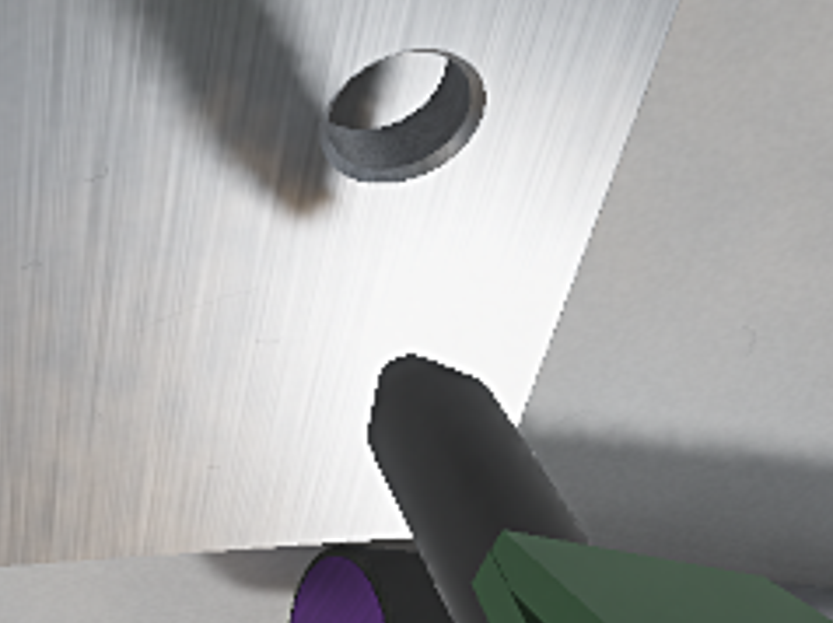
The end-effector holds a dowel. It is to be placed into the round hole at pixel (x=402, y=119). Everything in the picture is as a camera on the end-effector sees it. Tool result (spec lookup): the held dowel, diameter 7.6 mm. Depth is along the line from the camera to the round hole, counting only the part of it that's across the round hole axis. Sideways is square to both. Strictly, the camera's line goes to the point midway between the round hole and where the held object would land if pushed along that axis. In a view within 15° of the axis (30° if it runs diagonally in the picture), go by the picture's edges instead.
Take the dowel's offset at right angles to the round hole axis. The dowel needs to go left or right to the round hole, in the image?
Right

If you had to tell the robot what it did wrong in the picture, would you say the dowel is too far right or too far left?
I'd say it's too far left.

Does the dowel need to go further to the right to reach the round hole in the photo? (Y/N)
Y

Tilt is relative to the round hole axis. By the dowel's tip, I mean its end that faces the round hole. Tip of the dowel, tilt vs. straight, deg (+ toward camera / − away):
-11°

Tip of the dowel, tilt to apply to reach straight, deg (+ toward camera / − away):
11°

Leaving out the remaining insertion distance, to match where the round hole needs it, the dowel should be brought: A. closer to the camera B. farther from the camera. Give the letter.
A
